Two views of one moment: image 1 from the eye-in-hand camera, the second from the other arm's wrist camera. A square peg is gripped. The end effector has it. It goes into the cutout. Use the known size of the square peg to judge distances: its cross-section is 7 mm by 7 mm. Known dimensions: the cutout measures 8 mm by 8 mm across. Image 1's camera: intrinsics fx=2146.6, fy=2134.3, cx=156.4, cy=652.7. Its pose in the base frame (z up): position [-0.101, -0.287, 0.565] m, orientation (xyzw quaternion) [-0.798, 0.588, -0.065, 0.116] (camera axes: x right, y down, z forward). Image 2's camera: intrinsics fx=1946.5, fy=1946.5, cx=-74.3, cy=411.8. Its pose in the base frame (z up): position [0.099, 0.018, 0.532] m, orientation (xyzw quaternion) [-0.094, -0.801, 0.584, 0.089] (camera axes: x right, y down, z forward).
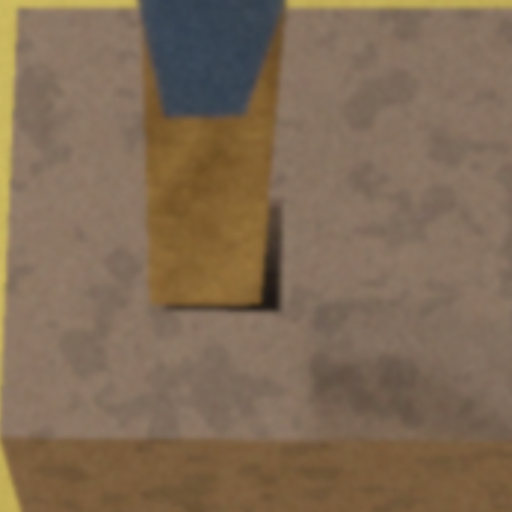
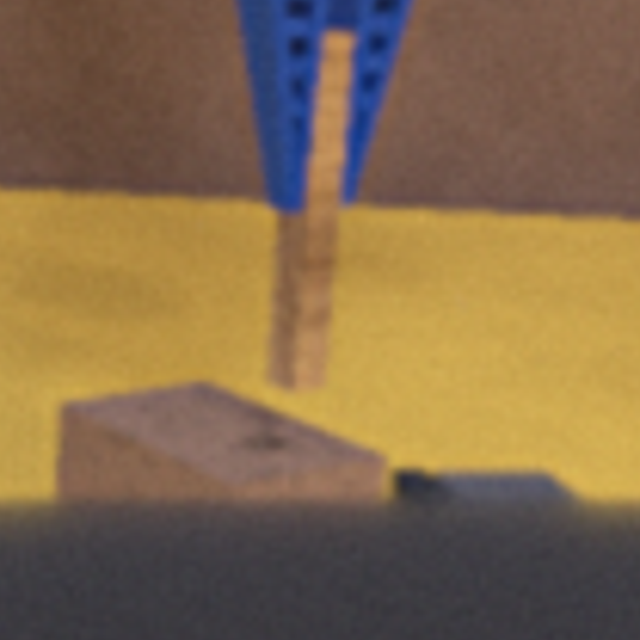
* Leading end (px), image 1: [203, 254]
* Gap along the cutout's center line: 9.6 mm

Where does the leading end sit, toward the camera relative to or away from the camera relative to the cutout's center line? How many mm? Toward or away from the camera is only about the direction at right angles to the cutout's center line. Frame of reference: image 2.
Away, 2.1 mm
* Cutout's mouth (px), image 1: [224, 255]

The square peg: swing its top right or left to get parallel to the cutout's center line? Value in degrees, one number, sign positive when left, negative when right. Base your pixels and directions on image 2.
-1

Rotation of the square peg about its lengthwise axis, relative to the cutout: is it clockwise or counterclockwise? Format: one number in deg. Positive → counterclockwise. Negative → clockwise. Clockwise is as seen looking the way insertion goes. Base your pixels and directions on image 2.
+2
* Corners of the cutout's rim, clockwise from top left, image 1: [167, 202], [283, 203], [282, 309], [165, 308]
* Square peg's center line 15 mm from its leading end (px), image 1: [206, 138]
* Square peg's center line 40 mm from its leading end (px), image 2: [313, 146]
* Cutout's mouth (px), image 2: [265, 440]
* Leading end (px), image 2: [295, 385]
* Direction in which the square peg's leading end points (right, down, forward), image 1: [0.01, 0.26, 0.96]
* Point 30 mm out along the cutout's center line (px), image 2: [280, 267]

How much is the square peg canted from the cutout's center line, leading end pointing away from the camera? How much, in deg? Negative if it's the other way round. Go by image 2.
-1
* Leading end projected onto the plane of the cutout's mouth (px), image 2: [290, 439]
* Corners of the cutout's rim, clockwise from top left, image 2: [231, 437], [267, 431], [298, 444], [262, 451]
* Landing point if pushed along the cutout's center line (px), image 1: [205, 316]

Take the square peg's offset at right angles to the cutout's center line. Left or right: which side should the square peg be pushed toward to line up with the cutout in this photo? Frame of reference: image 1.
right
